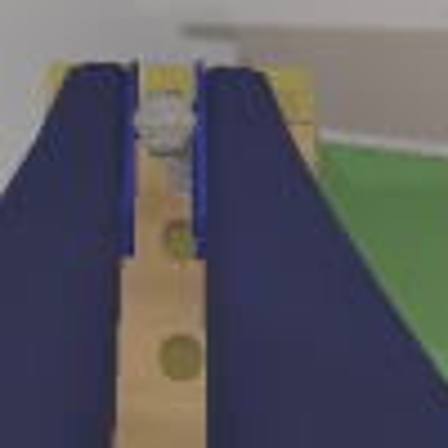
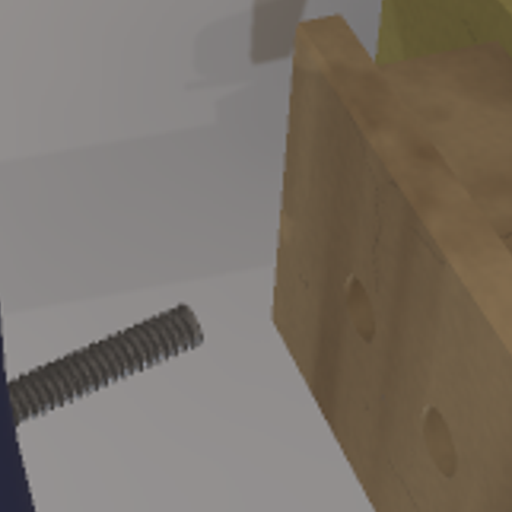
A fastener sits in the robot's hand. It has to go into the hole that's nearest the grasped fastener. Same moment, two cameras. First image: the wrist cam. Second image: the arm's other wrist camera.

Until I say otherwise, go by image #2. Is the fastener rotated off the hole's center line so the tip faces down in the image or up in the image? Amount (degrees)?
Up, 10°
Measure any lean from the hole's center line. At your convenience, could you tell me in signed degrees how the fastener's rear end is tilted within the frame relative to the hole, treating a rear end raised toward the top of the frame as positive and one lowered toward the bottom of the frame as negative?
-10°
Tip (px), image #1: (189, 183)
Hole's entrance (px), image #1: (182, 239)
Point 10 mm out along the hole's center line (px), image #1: (184, 203)
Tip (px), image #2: (193, 323)
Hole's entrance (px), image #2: (359, 308)
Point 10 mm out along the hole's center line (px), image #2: (214, 342)
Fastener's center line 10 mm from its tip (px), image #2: (53, 385)
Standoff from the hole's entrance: 10.9 mm
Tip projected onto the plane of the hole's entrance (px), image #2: (350, 286)
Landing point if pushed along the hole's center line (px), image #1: (187, 224)
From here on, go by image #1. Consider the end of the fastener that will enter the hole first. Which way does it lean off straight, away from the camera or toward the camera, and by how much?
Away from the camera, 8°
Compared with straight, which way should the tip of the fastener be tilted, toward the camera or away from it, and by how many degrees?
Toward the camera, 8°
